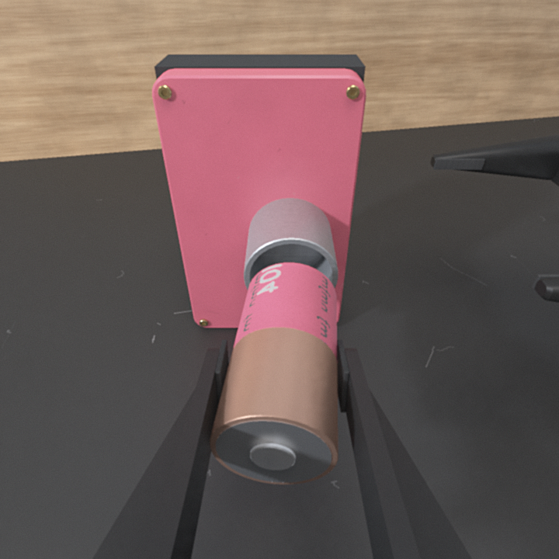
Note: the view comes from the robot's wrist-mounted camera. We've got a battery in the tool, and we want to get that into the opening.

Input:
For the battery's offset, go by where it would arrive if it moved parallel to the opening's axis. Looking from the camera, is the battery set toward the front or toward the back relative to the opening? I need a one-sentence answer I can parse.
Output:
It is set toward the front.
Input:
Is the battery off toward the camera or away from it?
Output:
toward
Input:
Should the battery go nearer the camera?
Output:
No
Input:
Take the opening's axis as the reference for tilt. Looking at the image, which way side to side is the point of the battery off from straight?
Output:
Right
